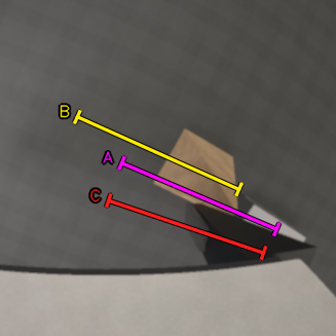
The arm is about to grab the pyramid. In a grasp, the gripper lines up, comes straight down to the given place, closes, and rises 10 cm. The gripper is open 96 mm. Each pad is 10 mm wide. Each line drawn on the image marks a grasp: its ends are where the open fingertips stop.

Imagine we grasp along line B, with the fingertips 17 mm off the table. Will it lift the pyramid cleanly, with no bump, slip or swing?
Yes
